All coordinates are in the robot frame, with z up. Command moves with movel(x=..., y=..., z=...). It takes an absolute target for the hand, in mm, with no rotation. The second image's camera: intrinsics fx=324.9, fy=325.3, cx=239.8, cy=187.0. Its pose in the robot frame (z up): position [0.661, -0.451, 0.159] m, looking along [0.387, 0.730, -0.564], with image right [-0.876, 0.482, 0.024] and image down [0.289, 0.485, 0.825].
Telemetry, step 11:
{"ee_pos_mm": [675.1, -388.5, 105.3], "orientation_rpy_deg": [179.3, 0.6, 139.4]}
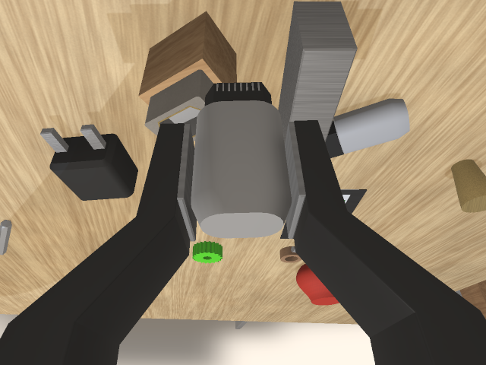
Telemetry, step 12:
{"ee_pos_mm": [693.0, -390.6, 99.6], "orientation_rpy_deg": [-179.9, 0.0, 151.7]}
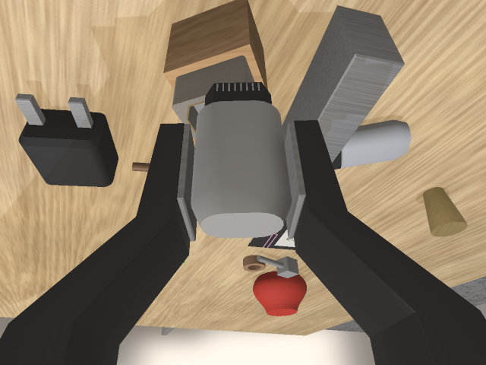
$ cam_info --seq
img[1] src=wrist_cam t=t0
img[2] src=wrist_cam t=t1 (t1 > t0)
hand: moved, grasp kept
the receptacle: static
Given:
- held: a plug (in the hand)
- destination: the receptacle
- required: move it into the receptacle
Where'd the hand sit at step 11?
[675.1, -388.5, 105.3]
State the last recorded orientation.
[-179.9, 0.0, 151.7]
